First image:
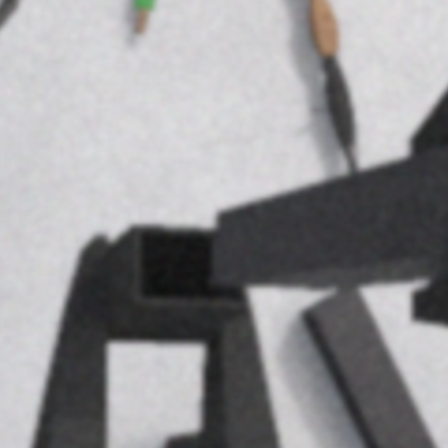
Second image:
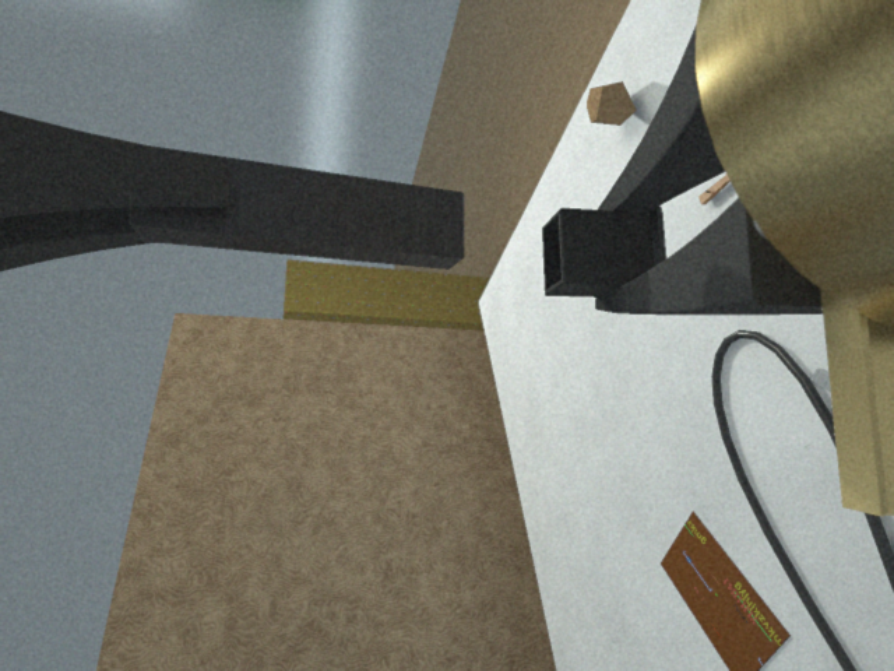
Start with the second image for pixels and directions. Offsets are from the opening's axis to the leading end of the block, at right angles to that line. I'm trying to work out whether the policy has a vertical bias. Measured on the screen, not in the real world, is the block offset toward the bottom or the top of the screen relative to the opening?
Top
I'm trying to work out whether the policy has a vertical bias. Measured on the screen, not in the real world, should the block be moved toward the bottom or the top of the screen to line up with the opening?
Bottom
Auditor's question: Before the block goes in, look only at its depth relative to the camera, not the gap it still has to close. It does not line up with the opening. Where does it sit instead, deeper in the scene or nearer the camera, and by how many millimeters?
Nearer the camera, 2.3 mm
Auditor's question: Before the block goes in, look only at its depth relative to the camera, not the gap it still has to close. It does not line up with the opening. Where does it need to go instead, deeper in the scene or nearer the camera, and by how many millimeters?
Deeper in the scene, 2.3 mm
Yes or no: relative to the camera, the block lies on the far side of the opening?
No
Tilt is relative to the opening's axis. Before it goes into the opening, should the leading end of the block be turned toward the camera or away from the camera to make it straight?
toward
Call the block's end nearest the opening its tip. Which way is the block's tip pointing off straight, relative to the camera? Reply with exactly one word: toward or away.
away
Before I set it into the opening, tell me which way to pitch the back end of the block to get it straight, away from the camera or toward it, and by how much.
Away from the camera by 9.0°
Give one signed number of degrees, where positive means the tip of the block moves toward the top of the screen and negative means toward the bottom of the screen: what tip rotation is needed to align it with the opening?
3.4
